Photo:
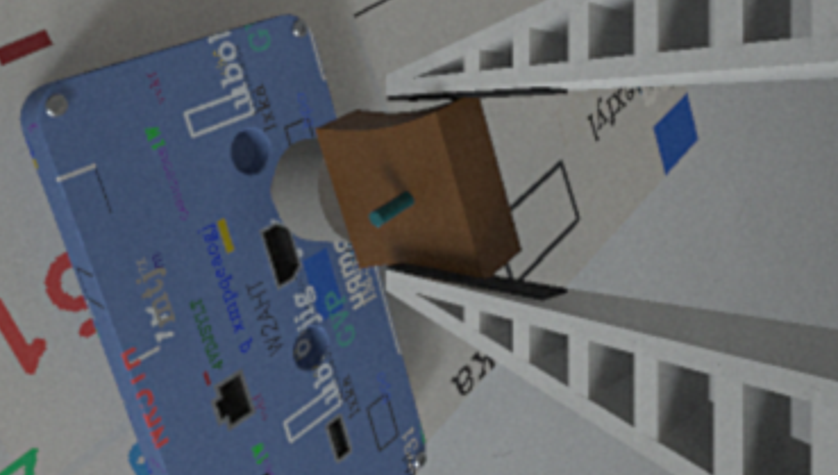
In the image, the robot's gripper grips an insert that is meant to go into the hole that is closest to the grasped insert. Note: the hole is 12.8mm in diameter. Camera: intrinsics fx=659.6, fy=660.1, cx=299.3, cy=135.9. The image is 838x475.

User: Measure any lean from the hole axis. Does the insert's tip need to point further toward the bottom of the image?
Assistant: No

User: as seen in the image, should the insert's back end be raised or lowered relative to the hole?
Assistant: it should be lowered.

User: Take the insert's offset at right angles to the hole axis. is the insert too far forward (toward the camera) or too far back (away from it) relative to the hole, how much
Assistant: too far forward, 5 mm

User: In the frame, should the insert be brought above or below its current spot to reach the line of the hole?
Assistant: Above

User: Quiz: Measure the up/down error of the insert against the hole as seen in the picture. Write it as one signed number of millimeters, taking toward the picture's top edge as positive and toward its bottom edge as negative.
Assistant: -9 mm

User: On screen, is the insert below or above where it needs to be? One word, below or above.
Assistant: below

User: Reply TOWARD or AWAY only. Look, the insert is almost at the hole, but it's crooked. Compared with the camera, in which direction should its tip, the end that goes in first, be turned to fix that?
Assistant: AWAY

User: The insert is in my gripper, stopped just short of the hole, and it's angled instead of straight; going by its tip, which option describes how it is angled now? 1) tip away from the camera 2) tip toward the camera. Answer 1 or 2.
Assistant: 2

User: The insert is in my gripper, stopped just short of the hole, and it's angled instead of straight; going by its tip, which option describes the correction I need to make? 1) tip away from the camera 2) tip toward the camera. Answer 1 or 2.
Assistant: 1
